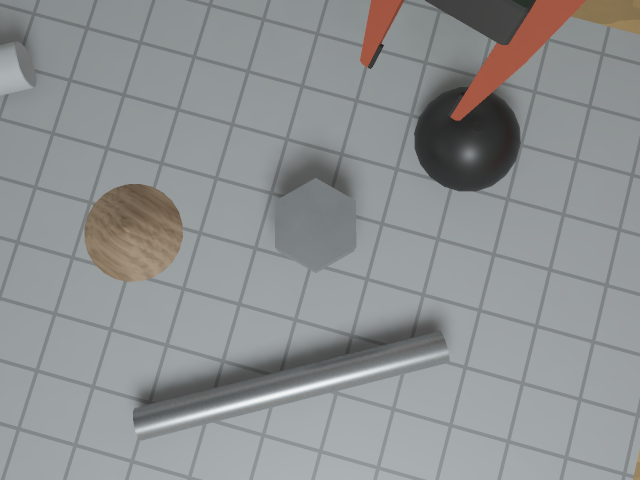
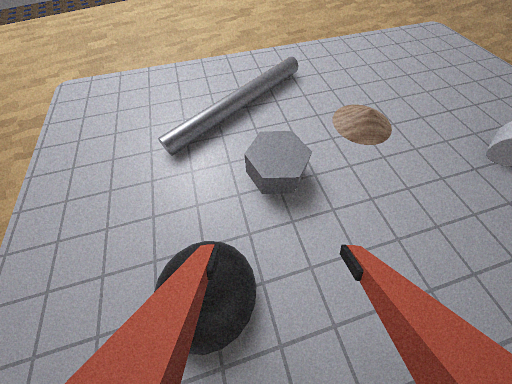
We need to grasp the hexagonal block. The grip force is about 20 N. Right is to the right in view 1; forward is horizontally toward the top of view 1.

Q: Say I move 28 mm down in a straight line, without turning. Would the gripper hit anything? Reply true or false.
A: false
